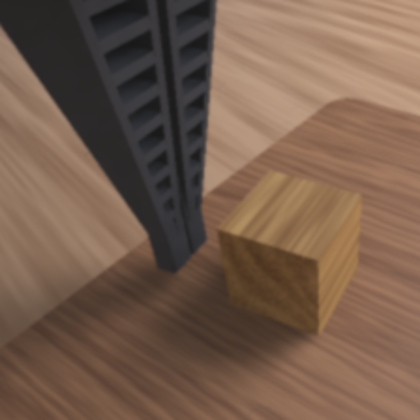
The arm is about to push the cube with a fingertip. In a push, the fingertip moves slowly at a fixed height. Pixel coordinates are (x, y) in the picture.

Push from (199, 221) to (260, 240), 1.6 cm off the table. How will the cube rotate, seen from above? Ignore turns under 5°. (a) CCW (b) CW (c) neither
c

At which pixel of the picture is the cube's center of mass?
(293, 250)

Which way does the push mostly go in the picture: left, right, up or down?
right
